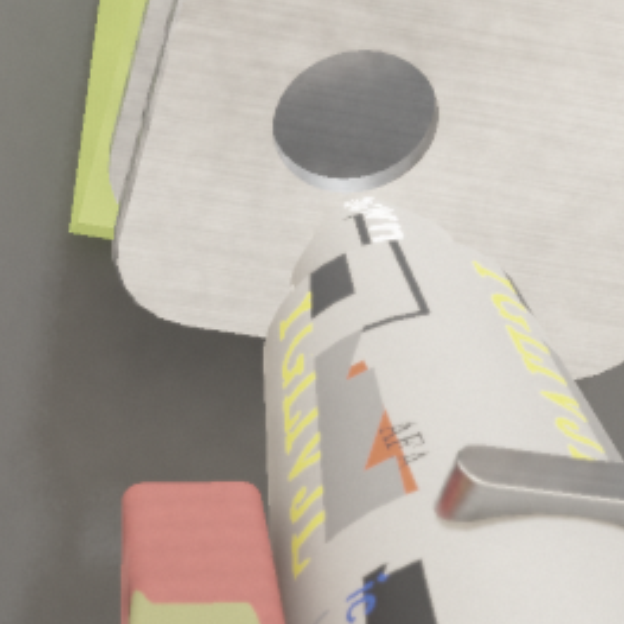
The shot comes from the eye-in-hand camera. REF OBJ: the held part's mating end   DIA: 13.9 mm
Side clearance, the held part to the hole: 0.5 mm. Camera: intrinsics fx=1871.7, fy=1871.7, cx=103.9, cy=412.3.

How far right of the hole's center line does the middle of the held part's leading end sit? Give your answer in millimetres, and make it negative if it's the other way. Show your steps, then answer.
Tip at [362, 236], hole at [355, 123]
Gap along the axis ≈ 16.8 mm
Pushed straight in, it lands at [337, 126]
Its miss has a component of 18.5 px left
Scale that way ≈ 11.39 px/mm
Offset = 18.5 / 11.39 = 1.6 mm
Answer: -1.6
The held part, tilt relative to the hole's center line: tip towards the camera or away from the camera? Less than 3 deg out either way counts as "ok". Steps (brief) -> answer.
Tip at [362, 236]
30 mm back along its center line: [437, 485]
If it were straight, that would be at [418, 486]
The difference has a component of 4.3 px away from the camera
At about 10.22 px/mm, that's 4.3 / 10.22 = 0.4 mm
Its tail end leans asin(0.4 / 30) = 1° that way, so its tip points towards the camera
Answer: ok
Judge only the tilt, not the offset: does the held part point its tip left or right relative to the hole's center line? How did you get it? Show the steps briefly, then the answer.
Tip at [362, 236]
30 mm back along its center line: [437, 485]
If it were straight, that would be at [418, 486]
The difference has a component of 18.3 px right
At about 14.44 px/mm, that's 18.3 / 14.44 = 1.3 mm
Its tail end leans asin(1.3 / 30) = 2° that way, so its tip points left
Answer: left
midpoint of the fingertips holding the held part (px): [469, 572]
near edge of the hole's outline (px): [339, 53]
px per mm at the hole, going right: 11.4
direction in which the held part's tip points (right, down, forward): [-0.07, -0.65, 0.75]
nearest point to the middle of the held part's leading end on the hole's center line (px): [381, 233]
